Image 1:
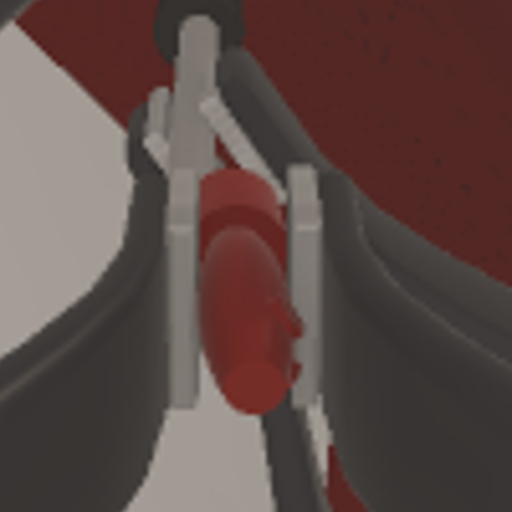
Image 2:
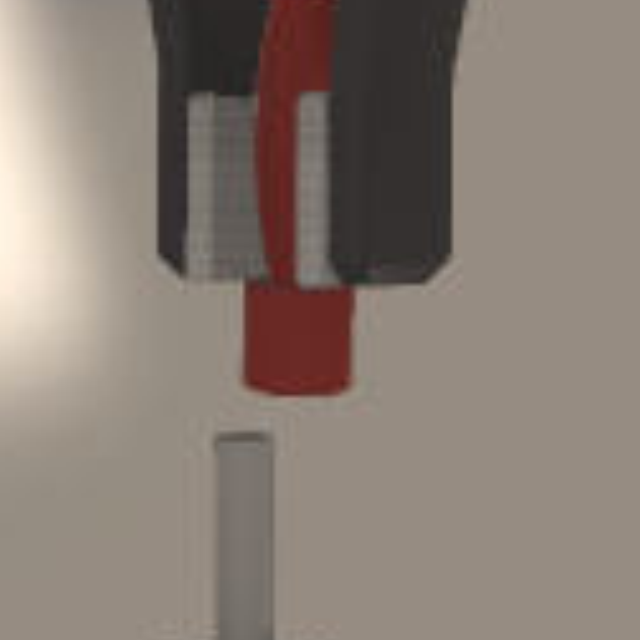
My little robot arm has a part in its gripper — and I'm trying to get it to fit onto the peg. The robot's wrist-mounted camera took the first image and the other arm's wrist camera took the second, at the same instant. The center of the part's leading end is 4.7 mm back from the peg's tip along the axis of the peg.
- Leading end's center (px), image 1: (231, 210)
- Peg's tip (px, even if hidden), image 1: (188, 208)
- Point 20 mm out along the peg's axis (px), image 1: (182, 294)
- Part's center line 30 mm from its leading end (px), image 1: (251, 363)
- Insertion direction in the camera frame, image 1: [0.04, -0.27, 0.96]
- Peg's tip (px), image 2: (244, 437)
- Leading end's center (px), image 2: (297, 386)
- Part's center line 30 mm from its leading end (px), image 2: (304, 36)
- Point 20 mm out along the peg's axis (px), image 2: (241, 208)
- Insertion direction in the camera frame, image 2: [0.02, 0.98, 0.19]
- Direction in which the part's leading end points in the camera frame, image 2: [-0.01, 0.97, 0.24]
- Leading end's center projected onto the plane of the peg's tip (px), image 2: (297, 439)
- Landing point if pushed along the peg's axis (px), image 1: (231, 193)
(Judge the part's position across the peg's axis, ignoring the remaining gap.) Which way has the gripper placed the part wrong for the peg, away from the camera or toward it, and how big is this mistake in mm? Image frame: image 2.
Toward the camera, 1 mm.
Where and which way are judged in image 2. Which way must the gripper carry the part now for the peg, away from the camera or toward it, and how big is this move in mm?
Away from the camera, 1 mm.
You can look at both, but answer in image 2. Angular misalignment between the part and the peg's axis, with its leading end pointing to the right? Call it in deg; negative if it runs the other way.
-2
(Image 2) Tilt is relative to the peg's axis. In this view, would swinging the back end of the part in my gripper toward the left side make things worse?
No
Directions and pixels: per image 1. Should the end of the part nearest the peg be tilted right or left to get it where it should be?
right
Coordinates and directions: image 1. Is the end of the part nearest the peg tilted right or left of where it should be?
left
